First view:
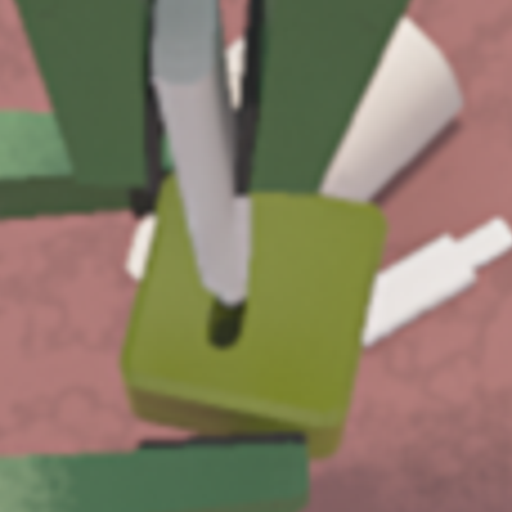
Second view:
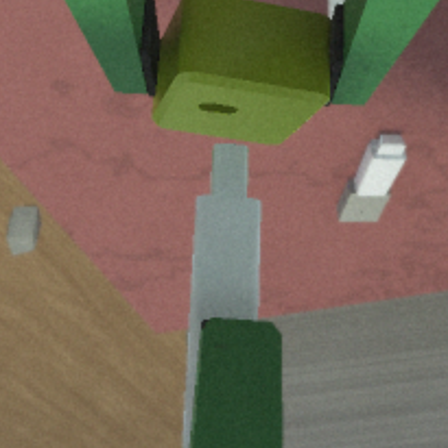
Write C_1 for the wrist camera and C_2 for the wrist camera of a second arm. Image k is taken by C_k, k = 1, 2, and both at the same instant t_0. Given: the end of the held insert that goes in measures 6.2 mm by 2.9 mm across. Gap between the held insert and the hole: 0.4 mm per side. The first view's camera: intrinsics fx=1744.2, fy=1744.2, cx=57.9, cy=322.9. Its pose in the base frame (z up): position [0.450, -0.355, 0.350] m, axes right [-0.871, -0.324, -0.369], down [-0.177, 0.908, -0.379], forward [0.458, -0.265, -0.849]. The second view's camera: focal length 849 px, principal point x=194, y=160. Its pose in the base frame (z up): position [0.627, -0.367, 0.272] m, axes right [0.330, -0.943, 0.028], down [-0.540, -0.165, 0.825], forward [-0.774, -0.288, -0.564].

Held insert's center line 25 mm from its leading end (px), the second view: x=224, y=290
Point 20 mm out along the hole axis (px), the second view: x=210, y=221
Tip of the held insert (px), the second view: x=230, y=146
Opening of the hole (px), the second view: x=218, y=108
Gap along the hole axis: 7 mm
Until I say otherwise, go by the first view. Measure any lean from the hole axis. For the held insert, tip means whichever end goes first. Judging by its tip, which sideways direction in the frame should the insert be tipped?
Left
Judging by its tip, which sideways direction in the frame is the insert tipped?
Right
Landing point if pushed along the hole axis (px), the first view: x=232, y=296
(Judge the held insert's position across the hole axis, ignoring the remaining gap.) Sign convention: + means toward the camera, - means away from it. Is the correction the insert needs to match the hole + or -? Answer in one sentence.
The correction is +.
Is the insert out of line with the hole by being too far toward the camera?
No
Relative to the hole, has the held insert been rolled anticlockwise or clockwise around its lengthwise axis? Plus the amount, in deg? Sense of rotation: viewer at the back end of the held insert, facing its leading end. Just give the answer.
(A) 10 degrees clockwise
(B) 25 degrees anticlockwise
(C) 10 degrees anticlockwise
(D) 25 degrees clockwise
C
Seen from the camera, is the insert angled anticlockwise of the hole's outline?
Yes
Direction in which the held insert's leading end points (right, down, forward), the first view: [0.16, 0.32, 0.93]
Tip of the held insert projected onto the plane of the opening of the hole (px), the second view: x=232, y=111
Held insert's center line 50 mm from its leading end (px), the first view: x=190, y=54
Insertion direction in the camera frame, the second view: [0.07, -0.95, 0.31]
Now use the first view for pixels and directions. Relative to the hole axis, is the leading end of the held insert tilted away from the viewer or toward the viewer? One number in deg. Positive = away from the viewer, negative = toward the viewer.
-1
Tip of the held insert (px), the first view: x=232, y=276
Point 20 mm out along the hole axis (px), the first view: x=225, y=254
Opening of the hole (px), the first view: x=226, y=318
